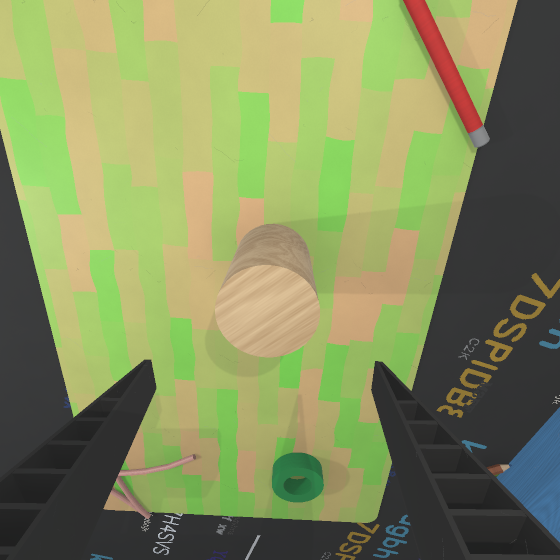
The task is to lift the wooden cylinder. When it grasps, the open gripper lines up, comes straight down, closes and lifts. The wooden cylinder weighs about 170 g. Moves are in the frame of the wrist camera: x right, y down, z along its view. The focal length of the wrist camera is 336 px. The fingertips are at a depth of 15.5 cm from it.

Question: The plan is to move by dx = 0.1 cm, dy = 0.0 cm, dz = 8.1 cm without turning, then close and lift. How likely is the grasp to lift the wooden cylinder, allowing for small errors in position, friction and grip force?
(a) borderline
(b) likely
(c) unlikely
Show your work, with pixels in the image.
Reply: Open fingertips: (198, 341) and (342, 342)
Their height above the table: 7.1 cm
Way in: clear.
The fingers overlap it by 2.2 cm from their tips.
They meet a corner or a slope.
That's too steep for friction to hold.
Answer: c
